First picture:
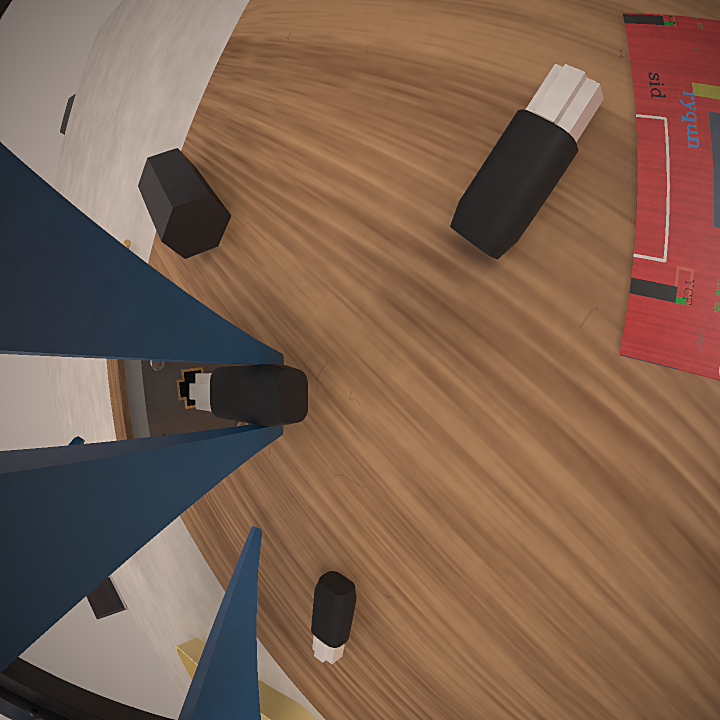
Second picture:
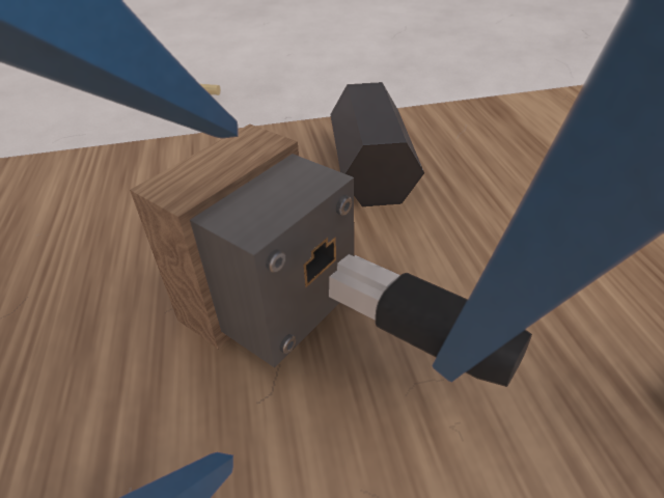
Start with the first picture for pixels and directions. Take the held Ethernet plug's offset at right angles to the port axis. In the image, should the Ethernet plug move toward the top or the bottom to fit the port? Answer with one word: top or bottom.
top
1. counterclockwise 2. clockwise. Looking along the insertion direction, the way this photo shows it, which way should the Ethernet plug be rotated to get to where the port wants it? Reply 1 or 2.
1
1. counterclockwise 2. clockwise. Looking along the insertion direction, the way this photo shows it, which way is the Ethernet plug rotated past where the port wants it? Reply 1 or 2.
2
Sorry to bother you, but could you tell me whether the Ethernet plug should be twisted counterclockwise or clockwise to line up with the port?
Counterclockwise
